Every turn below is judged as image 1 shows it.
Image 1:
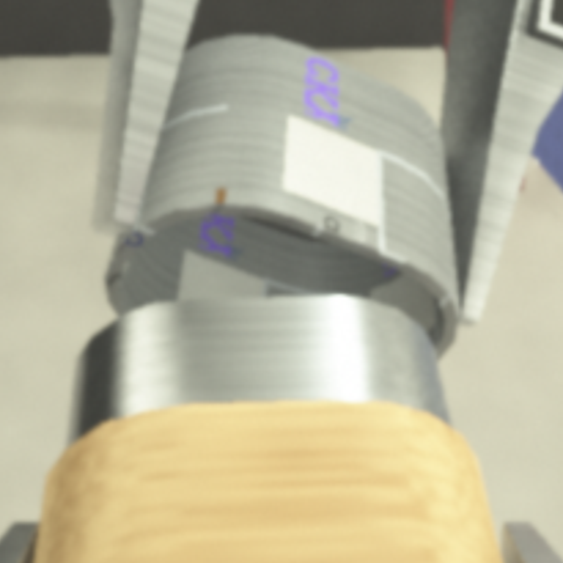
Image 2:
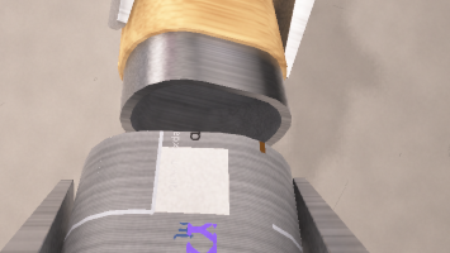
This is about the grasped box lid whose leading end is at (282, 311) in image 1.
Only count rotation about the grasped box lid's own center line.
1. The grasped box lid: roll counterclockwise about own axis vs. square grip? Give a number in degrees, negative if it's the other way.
-3
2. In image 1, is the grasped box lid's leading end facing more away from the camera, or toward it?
toward
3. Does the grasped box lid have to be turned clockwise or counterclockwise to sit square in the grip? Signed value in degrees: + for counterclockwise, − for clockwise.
3
